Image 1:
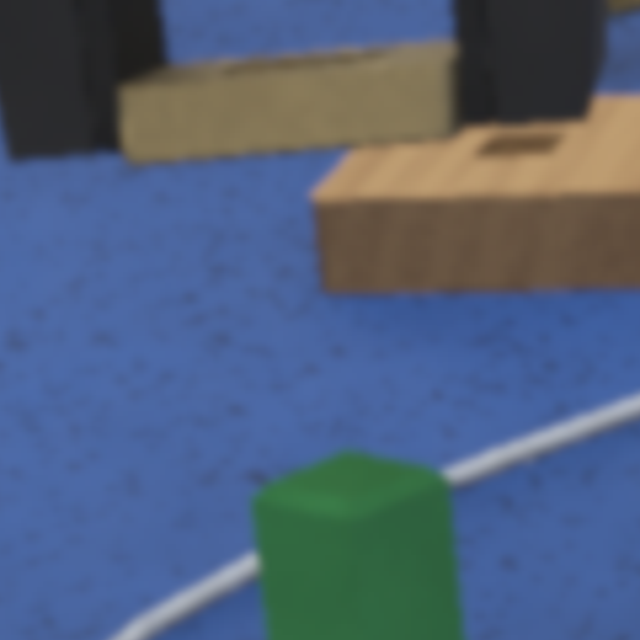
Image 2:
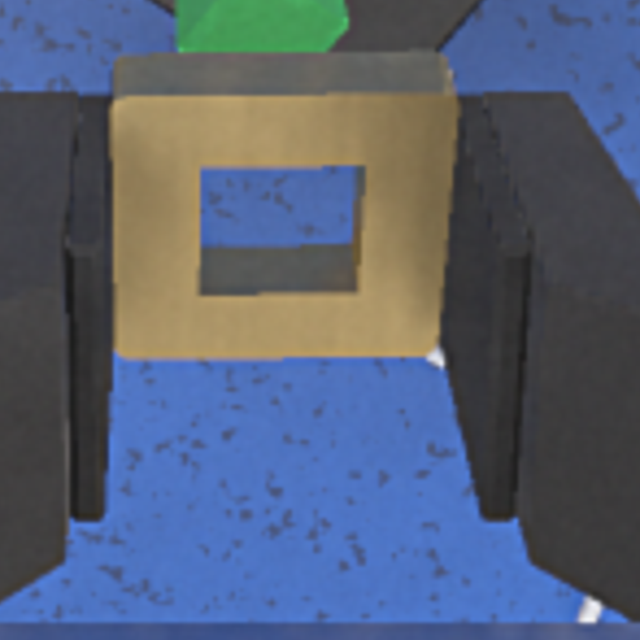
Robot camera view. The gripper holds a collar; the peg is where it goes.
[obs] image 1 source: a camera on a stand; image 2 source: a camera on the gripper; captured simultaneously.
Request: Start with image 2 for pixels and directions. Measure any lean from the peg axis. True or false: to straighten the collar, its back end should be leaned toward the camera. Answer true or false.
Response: true
